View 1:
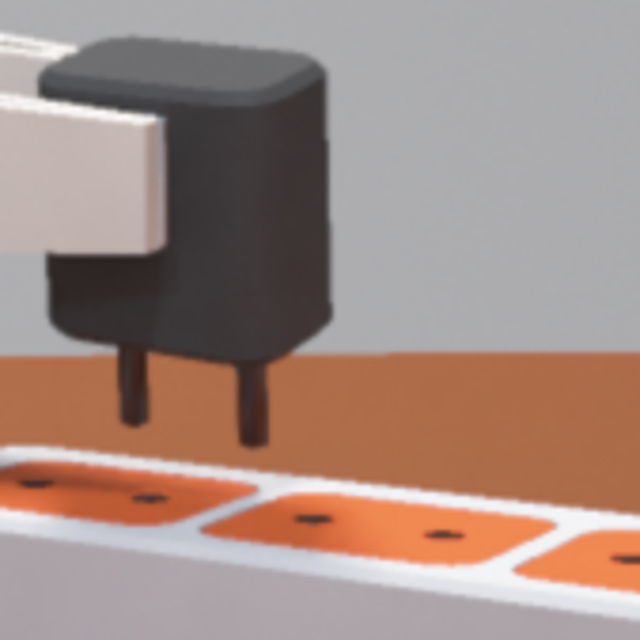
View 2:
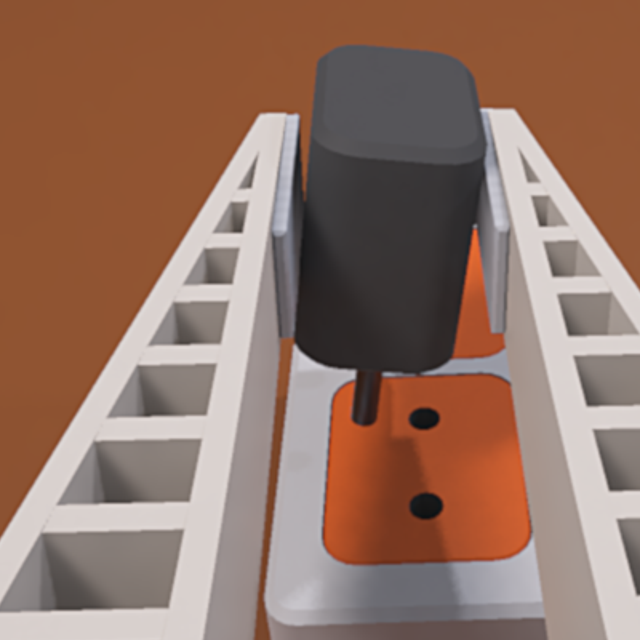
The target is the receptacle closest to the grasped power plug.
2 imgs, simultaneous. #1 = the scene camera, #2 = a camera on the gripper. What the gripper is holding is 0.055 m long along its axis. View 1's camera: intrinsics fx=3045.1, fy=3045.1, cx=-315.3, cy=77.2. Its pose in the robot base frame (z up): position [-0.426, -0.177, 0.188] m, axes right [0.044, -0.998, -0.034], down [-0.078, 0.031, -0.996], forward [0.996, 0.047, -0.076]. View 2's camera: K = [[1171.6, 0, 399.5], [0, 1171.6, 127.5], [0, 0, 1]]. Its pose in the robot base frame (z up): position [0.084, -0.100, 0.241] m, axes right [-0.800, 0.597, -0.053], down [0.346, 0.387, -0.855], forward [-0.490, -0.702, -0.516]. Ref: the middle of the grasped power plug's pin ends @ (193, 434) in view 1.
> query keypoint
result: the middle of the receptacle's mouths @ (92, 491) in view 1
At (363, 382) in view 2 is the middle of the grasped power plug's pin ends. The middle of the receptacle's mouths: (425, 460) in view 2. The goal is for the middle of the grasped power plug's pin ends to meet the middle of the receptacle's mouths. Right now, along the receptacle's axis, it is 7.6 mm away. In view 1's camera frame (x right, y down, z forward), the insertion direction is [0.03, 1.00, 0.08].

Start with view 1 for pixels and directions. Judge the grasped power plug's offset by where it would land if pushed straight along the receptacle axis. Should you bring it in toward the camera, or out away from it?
In toward the camera
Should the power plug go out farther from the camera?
No
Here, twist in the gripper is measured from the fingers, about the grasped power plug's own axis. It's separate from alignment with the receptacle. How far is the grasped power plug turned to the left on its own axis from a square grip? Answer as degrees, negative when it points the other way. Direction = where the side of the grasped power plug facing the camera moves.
0
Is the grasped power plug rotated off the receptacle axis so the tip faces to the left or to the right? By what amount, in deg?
Right, 1 degree
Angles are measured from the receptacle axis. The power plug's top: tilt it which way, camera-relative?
Away from the camera.
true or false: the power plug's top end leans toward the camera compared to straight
true
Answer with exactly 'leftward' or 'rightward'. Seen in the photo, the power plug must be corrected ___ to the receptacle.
leftward
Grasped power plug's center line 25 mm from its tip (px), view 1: (187, 267)
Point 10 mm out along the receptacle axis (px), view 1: (90, 422)
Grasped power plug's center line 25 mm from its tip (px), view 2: (378, 259)
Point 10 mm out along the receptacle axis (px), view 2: (422, 416)
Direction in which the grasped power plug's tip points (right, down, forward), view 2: [-0.11, 0.89, 0.44]
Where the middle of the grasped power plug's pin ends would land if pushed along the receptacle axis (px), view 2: (366, 415)
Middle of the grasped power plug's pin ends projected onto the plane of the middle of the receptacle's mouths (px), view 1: (194, 486)
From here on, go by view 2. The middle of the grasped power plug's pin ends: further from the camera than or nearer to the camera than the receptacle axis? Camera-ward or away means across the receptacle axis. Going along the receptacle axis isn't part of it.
Further
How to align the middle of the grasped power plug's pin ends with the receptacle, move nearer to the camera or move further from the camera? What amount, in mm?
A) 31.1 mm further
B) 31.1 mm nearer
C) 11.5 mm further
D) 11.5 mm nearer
D
